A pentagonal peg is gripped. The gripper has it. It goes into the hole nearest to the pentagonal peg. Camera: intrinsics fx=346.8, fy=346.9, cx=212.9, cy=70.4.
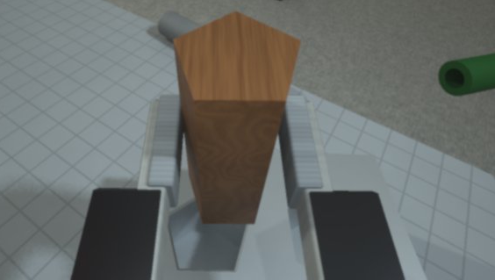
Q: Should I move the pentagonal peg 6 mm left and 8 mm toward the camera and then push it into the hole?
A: No. Swing the pentagonal peg's top 2.5 deg right and 8.6 deg away from the camera, pivoting on its tip. Then make that move, and slide it straight in.
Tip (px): (227, 189)
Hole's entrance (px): (207, 230)
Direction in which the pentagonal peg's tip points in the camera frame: [0.00, 0.67, 0.74]
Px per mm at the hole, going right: 2.3
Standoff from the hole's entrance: 22 mm
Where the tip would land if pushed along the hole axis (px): (223, 215)
